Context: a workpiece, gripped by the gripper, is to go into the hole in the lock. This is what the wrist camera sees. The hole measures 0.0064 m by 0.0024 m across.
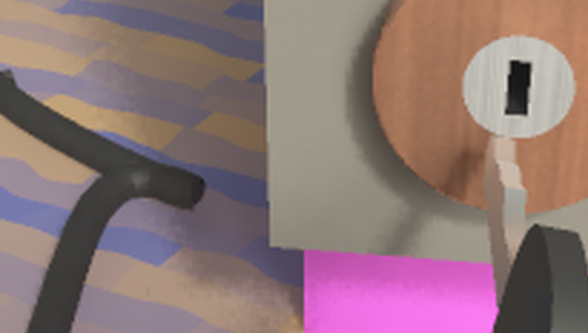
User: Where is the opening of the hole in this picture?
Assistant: (518, 88)
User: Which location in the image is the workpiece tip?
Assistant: (498, 144)
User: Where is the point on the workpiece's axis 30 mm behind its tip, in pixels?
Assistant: (519, 297)
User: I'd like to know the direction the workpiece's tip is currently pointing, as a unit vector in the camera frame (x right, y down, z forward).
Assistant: [0.01, -0.55, 0.83]
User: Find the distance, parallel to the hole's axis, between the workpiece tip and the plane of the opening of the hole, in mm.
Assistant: 6.4 mm
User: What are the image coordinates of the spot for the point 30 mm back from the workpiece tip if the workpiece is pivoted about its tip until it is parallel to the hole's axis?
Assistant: (487, 306)
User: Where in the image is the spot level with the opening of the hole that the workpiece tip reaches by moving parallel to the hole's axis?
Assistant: (500, 116)
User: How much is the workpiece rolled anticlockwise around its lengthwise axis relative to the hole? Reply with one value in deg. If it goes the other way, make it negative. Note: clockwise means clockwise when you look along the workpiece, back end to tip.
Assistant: -10
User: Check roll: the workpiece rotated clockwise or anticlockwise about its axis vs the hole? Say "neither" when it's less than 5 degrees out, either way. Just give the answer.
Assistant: clockwise
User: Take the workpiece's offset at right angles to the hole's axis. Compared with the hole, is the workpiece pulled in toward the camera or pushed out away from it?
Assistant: Pushed out
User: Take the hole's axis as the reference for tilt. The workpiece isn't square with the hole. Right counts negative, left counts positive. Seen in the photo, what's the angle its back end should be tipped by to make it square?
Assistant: 5°
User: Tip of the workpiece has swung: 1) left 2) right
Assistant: 1
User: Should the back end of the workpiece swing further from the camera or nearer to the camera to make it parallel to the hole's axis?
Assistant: further
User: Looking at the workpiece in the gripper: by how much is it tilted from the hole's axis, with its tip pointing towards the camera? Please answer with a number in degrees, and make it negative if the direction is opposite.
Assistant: -2
